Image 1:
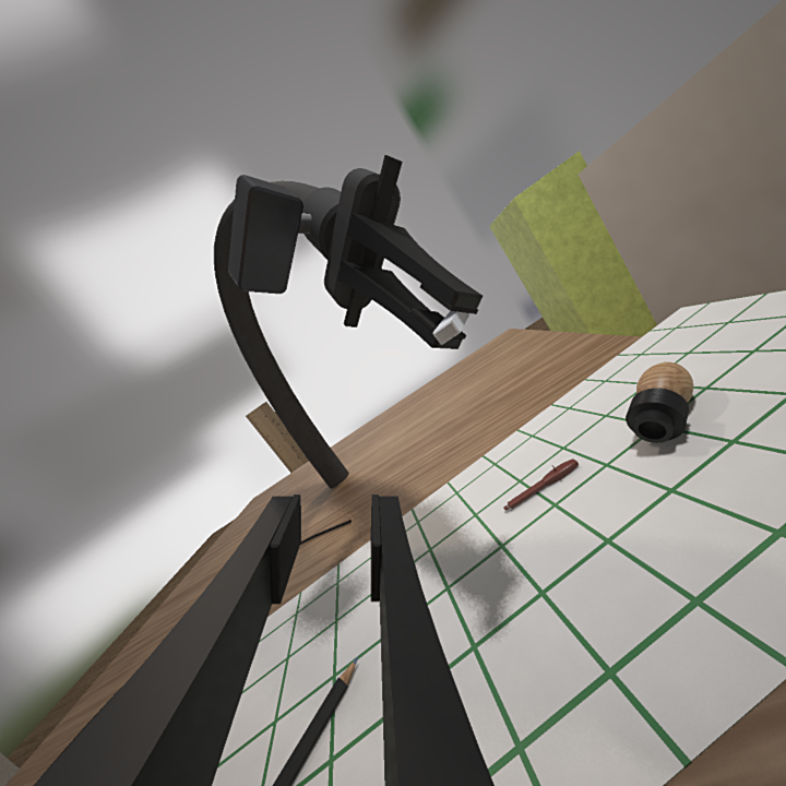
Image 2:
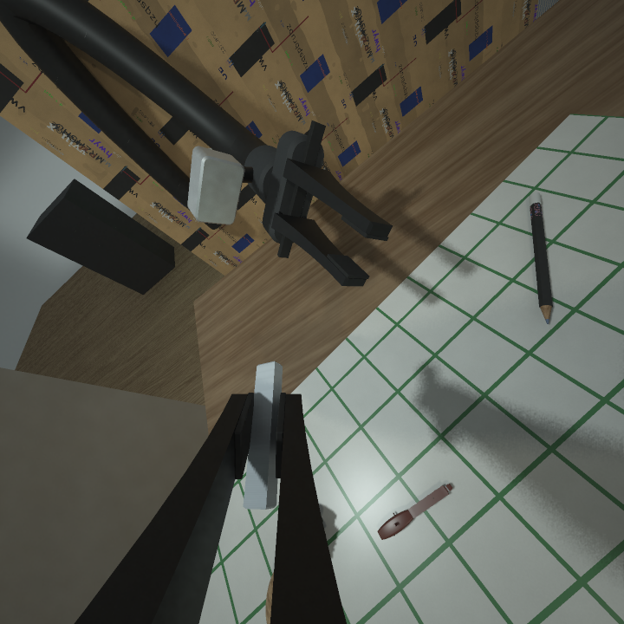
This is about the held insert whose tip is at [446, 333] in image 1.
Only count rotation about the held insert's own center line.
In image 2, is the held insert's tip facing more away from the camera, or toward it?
Away
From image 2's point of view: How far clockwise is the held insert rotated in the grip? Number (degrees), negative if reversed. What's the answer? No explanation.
-31
